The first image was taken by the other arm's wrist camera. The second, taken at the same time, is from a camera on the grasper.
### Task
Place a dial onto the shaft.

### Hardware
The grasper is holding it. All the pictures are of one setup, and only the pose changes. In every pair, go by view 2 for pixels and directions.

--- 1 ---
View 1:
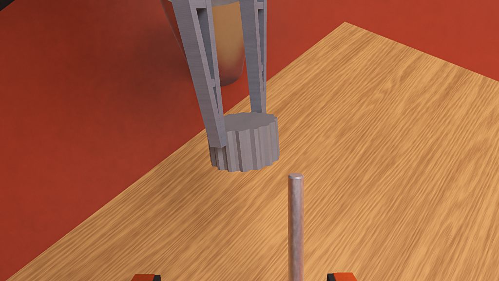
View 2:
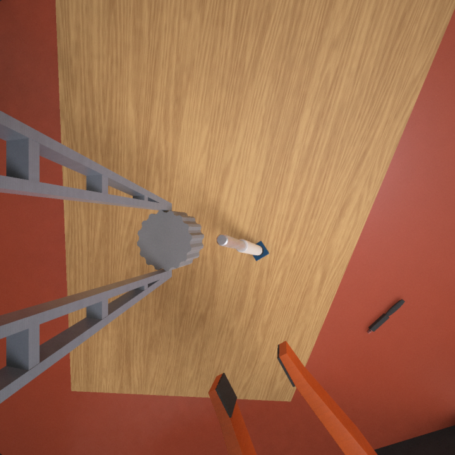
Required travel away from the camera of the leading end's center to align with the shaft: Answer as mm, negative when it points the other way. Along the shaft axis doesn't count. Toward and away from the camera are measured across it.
-24.7

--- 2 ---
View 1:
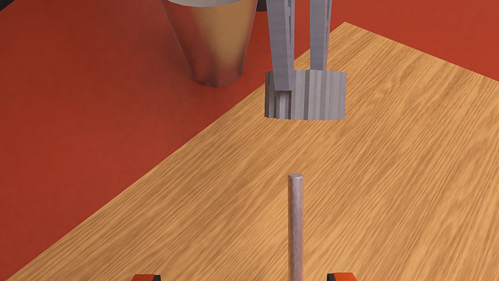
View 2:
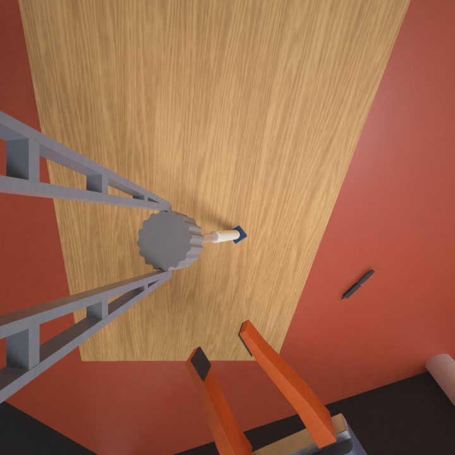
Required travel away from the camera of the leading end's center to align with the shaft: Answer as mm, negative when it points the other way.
3.5

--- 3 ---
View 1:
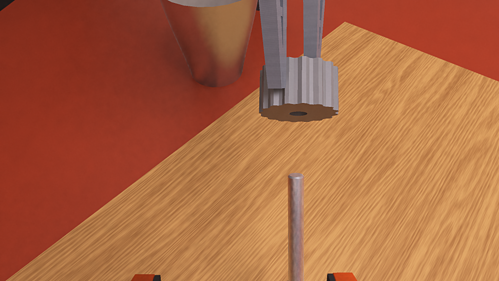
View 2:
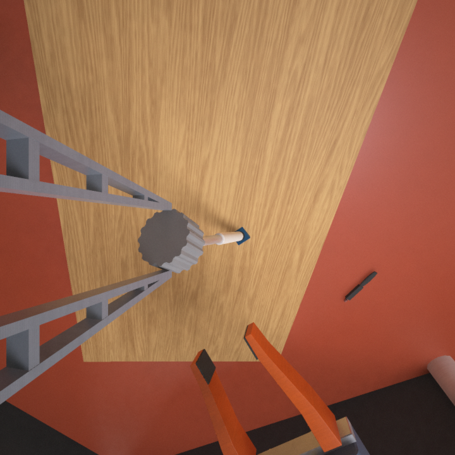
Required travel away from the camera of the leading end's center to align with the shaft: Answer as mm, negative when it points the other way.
1.3
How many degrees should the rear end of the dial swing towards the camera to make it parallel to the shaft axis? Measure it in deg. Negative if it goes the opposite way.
5
